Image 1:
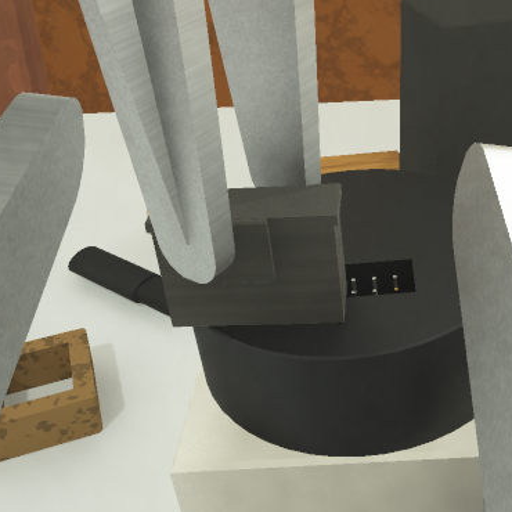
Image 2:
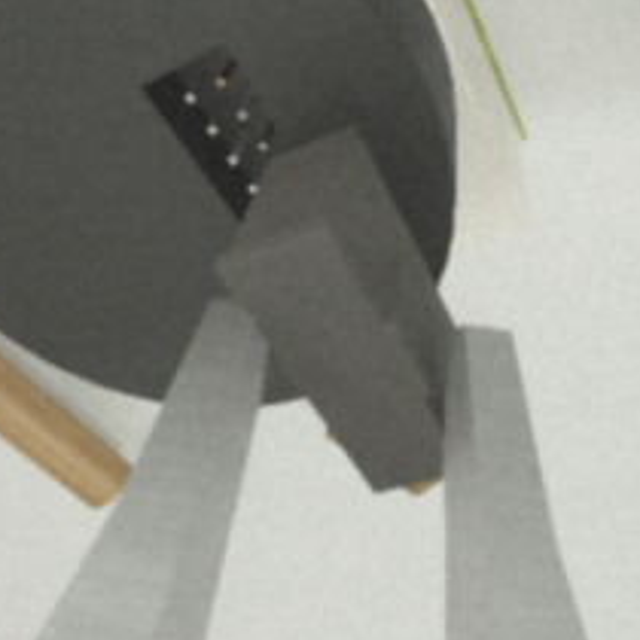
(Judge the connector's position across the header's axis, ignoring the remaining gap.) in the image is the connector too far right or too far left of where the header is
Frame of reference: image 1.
too far left

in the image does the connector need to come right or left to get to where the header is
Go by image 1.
right

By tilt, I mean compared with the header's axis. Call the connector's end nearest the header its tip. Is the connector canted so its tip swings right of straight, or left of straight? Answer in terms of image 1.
Left

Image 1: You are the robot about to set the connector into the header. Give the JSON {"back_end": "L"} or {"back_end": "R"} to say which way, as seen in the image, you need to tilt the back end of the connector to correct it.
{"back_end": "L"}

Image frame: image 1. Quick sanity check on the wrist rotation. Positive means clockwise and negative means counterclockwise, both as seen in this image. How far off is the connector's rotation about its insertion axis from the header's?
2°

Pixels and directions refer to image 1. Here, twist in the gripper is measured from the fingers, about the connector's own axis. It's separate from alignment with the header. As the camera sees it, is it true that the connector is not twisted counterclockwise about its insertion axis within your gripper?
No

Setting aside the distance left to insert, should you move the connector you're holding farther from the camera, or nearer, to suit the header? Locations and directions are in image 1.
Farther

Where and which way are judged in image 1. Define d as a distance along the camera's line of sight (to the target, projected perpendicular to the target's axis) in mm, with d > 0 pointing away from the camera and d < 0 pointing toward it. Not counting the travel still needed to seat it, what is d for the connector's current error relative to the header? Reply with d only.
-5.3

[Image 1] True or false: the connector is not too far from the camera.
True
